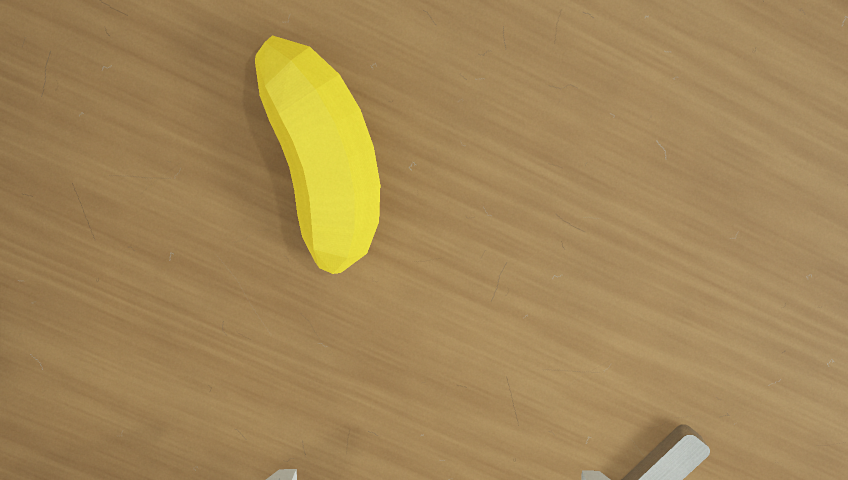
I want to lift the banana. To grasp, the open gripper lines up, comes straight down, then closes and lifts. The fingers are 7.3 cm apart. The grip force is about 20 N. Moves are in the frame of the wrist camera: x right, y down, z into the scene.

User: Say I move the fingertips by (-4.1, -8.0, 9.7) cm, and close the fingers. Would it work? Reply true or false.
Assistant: true

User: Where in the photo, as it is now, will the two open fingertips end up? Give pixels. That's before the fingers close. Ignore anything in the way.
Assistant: (234, 191) and (421, 190)

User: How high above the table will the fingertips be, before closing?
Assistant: 0.9 cm

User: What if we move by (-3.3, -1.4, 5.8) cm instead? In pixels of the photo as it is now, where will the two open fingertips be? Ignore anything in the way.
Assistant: (228, 379) and (445, 380)

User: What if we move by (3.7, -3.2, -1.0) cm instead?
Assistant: (442, 361) and (743, 362)
